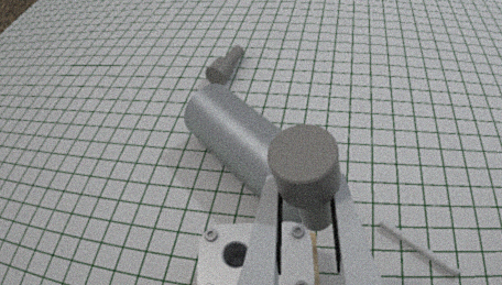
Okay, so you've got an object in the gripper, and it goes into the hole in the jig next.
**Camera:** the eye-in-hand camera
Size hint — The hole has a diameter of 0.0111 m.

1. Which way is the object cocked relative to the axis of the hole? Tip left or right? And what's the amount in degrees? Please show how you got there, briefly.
Tip at [317, 218]
30 mm back along its center line: [307, 174]
If it were straight, that would be at [318, 173]
The difference has a component of 10.6 px left
At about 3.55 px/mm, that's 10.6 / 3.55 = 3.0 mm
Its tail end leans asin(3.0 / 30) = 6° that way, so its tip points right
Answer: Right, 6 deg
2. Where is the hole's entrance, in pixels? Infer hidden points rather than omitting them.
[235, 254]
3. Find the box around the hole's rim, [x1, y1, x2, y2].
[222, 242, 248, 266]
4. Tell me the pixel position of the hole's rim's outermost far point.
[233, 242]
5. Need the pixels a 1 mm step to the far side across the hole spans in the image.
2.2
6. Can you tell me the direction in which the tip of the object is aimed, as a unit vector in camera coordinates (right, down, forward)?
[0.05, 0.60, 0.79]
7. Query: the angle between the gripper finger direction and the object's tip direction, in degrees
71 deg
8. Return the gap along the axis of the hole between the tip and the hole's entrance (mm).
33.8 mm
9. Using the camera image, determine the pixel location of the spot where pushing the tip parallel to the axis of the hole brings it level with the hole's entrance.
[316, 251]
